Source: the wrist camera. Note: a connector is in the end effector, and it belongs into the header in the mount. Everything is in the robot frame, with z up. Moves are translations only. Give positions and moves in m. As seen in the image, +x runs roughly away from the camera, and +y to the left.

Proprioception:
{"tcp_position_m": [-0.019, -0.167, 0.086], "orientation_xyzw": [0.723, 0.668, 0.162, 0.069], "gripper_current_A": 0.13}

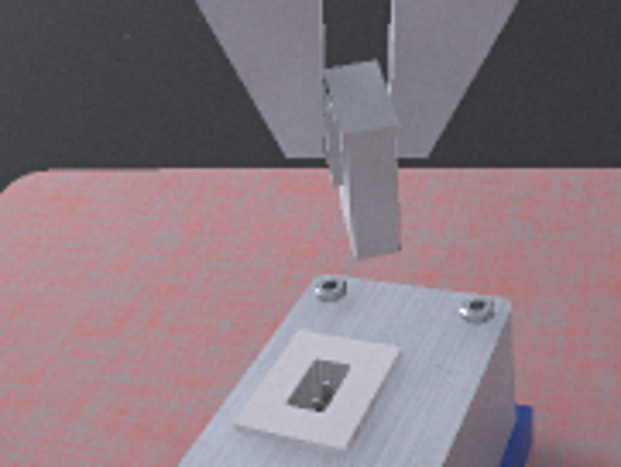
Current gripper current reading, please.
0.13 A
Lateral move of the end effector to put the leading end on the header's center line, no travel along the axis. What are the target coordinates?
[-0.018, -0.154, 0.086]
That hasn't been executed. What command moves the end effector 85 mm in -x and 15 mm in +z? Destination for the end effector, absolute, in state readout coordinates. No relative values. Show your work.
Now at [-0.019, -0.167, 0.086]
Move by [-0.085, 0.000, 0.015]
x: -0.019 - 0.085 = -0.104
y: -0.167 + 0.000 = -0.167
z: 0.086 + 0.015 = 0.101
Answer: [-0.104, -0.167, 0.101]
